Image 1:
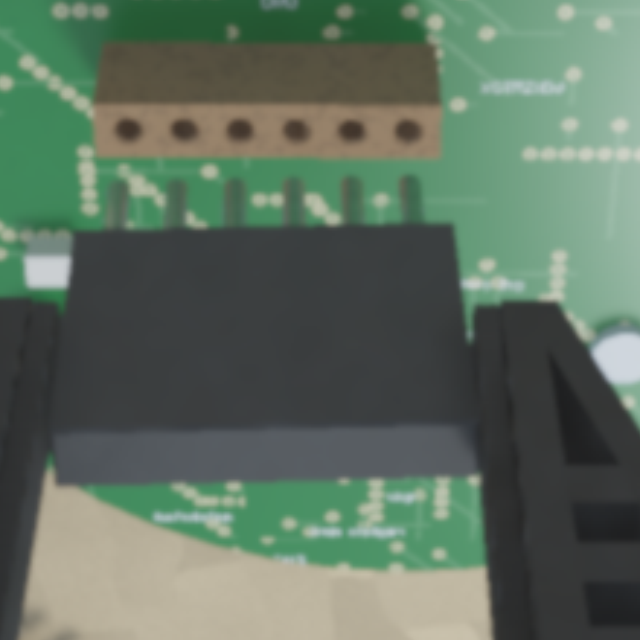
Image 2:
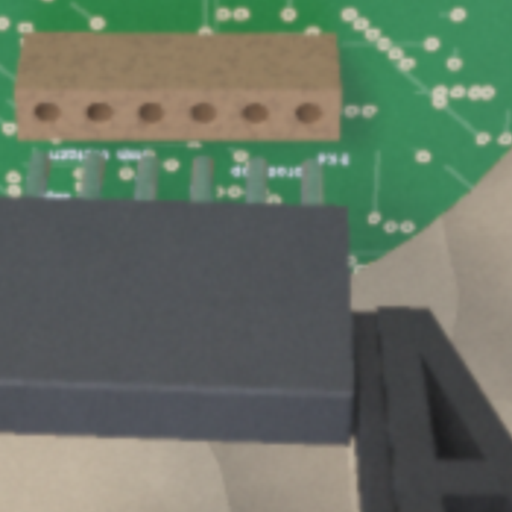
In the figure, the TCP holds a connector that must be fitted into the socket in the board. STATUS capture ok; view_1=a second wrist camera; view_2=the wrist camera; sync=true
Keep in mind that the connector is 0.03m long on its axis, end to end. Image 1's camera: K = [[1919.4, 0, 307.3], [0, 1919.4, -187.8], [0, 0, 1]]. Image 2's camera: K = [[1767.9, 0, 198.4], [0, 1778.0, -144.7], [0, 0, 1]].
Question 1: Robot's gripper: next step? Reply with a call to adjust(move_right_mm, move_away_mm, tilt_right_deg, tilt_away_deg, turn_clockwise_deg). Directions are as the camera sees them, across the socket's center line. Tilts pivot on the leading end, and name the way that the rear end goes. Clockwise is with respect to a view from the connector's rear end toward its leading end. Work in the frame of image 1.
adjust(0.0, -0.1, -2, 1, 0)
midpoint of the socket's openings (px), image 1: (267, 131)
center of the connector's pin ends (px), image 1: (264, 185)
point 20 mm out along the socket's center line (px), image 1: (259, 288)
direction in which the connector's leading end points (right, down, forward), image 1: [-0.02, -0.49, 0.87]
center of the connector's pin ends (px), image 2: (176, 163)
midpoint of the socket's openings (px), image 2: (177, 115)
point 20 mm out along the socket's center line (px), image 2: (172, 258)
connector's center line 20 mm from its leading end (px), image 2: (161, 320)
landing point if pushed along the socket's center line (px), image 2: (178, 114)
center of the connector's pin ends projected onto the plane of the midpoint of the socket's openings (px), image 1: (266, 132)
